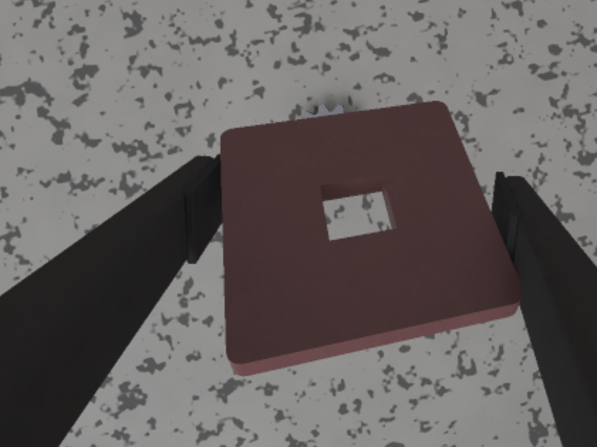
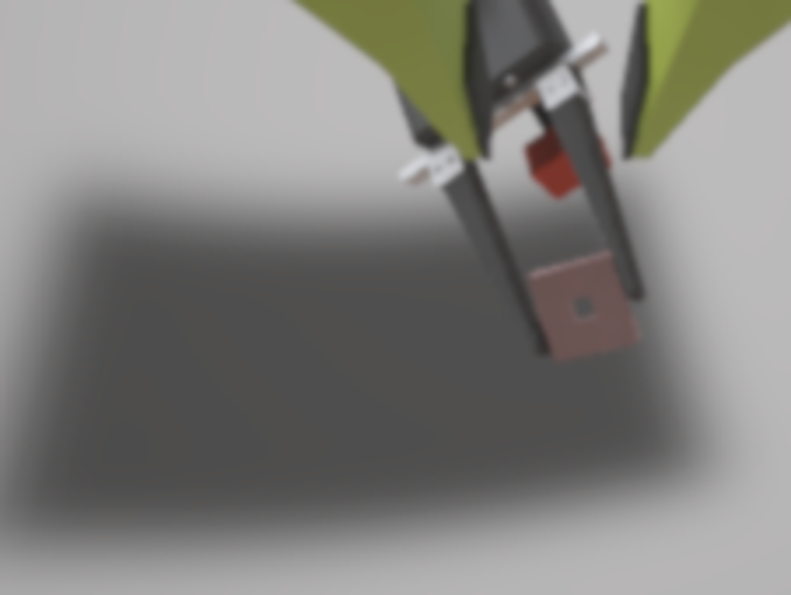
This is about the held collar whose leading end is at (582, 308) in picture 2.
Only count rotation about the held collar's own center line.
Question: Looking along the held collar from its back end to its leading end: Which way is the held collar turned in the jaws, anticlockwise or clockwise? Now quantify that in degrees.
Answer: anticlockwise, 16 degrees
